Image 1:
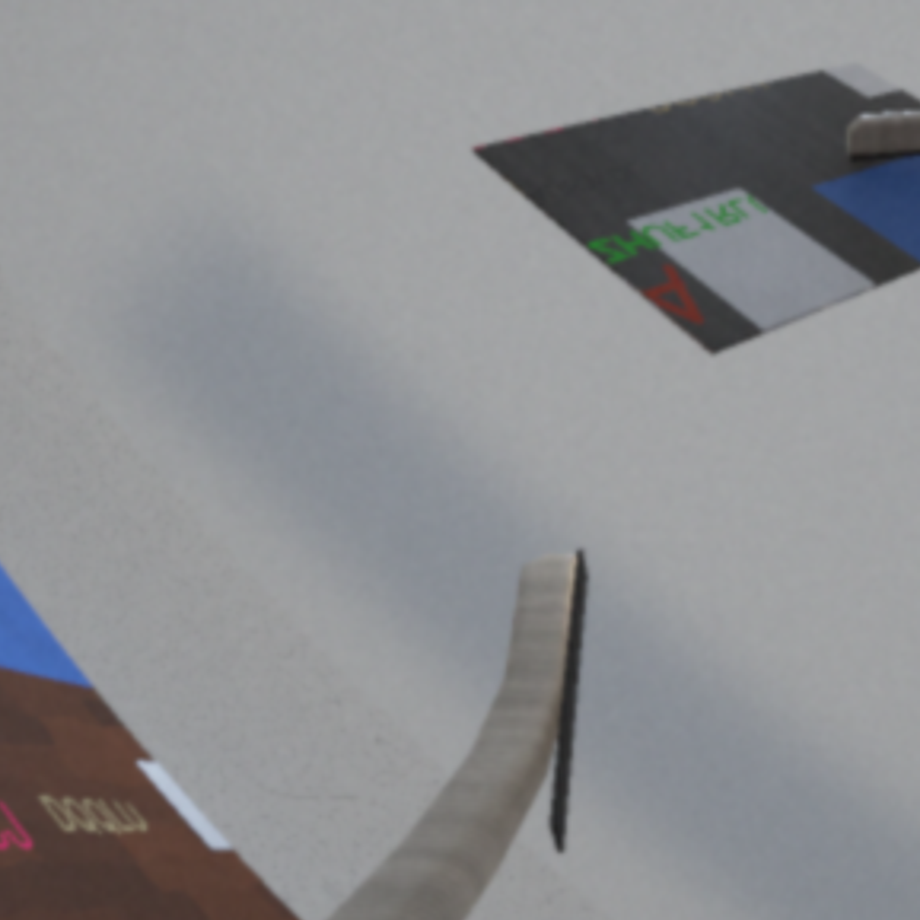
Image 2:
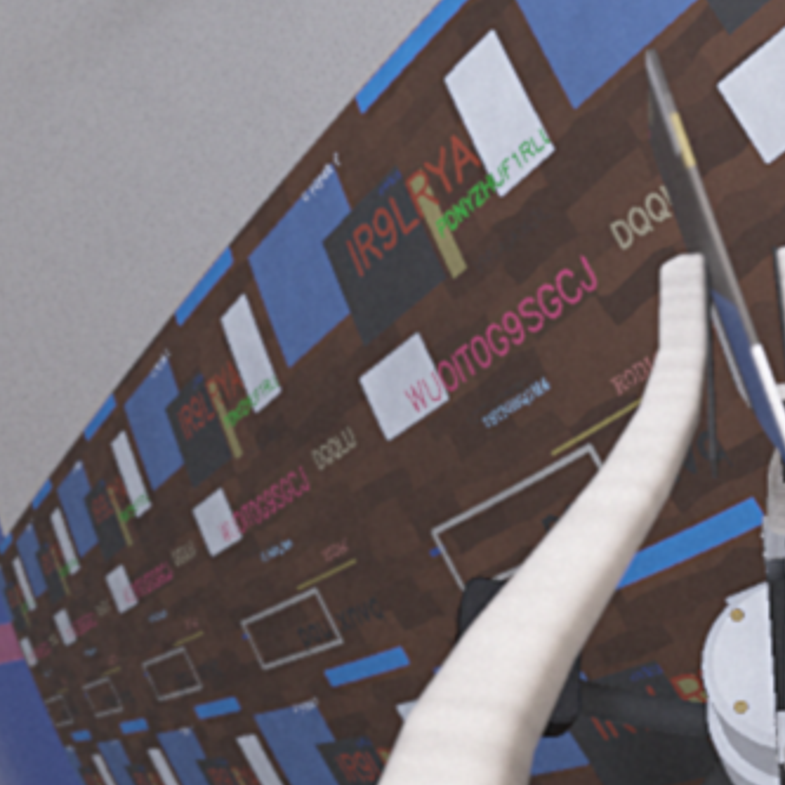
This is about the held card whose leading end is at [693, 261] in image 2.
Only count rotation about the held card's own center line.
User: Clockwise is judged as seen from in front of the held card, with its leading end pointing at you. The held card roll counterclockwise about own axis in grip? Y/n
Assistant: no

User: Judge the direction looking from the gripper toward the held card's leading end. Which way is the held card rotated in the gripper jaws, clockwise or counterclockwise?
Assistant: counterclockwise

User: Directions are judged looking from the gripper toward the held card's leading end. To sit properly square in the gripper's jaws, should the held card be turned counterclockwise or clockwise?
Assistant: clockwise
